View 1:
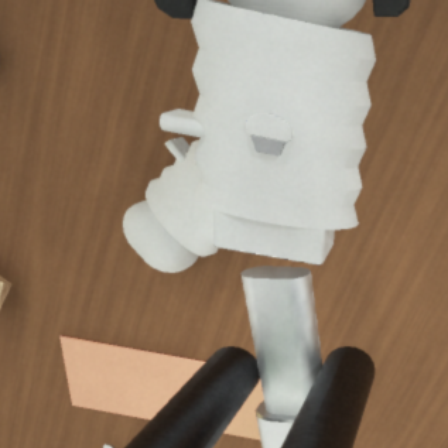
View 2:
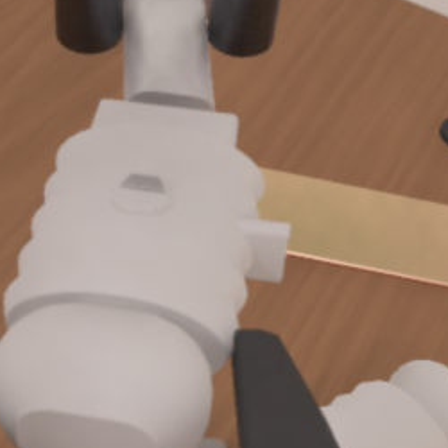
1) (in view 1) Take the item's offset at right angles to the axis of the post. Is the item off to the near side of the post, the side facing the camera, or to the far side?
far
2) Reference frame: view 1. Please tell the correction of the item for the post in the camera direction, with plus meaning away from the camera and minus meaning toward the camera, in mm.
-1.9 mm
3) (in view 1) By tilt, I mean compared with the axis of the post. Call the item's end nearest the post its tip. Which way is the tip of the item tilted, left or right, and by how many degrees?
Left, 10.4 degrees
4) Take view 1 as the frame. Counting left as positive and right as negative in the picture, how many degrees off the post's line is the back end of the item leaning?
-10.4°
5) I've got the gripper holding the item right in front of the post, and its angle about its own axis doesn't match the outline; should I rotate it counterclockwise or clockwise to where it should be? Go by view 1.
Rotate it 9.2° clockwise.
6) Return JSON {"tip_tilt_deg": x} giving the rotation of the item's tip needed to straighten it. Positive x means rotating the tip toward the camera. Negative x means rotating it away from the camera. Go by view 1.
{"tip_tilt_deg": 4.5}
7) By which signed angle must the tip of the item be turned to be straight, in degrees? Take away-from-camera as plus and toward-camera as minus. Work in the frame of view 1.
-4.5°
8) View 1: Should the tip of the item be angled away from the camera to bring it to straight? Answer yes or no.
no
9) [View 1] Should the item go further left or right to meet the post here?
left
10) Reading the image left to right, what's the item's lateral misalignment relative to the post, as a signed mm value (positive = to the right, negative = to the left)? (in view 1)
+1.1 mm
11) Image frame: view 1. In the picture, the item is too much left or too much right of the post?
Too much right
